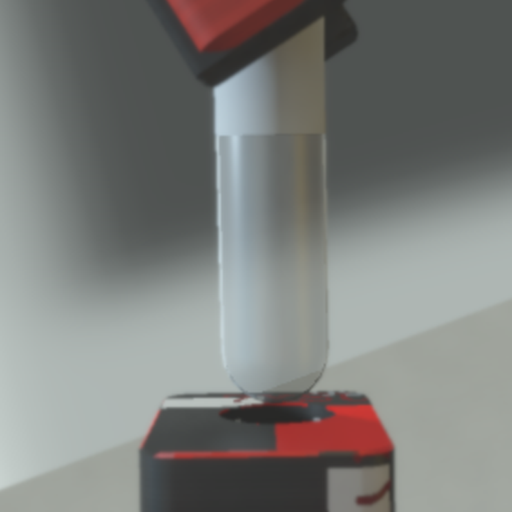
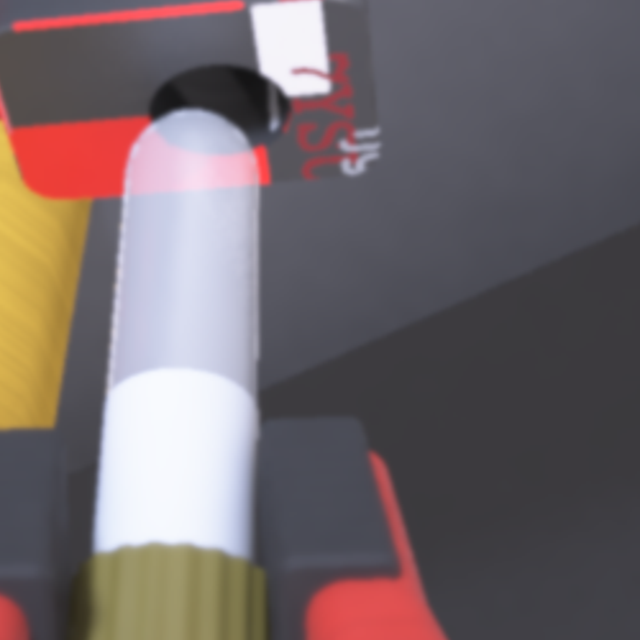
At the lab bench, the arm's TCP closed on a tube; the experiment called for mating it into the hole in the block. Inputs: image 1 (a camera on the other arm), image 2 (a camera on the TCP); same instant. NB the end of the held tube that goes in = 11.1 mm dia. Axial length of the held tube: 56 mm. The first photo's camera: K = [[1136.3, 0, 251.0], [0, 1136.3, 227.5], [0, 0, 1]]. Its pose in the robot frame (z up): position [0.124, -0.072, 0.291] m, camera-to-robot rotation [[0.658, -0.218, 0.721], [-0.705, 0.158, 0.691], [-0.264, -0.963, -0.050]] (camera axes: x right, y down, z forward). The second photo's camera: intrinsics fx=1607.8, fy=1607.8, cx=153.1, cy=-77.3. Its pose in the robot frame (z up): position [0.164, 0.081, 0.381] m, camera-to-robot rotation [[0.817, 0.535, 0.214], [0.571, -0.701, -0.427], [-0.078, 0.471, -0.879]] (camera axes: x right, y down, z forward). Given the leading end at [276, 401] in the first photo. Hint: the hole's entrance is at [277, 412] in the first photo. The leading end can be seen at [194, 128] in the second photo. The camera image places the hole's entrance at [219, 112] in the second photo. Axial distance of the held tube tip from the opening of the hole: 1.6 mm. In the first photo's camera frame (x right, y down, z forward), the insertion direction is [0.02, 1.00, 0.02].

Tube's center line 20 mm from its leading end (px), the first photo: [272, 208]
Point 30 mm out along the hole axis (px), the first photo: [272, 128]
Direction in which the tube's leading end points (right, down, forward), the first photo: [0.02, 1.00, 0.07]
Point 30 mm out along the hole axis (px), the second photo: [228, 421]
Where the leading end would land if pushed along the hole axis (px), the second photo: [194, 113]
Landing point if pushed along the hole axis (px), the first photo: [276, 416]
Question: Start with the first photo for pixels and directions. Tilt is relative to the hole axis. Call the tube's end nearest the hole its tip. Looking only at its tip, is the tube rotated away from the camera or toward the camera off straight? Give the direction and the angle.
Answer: Away from the camera, 2.6°
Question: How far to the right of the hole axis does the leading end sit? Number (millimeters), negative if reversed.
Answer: -0.1
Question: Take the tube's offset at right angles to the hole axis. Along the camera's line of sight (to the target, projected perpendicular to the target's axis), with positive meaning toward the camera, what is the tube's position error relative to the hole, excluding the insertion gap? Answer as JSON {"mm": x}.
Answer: {"mm": 2.2}
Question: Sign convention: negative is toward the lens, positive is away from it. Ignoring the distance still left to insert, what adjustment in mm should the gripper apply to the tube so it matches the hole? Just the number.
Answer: 2.2
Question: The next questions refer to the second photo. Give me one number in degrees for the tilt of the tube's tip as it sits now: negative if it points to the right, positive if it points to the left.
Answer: -2.6°
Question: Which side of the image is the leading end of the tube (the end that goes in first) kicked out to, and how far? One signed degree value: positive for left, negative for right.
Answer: -2.6°
